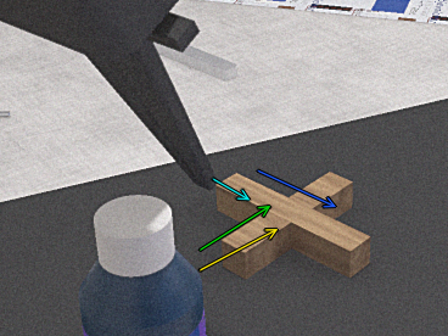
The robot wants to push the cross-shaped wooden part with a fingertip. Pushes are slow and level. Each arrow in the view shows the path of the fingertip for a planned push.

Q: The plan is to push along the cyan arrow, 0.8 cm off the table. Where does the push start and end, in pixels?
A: From [213, 179] to [248, 199]

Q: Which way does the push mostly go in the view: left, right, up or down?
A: right

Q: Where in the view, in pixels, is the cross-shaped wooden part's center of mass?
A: [290, 222]

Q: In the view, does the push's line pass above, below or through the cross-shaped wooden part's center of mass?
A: Through it

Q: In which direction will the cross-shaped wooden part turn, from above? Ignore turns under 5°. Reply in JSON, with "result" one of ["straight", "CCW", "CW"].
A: {"result": "straight"}
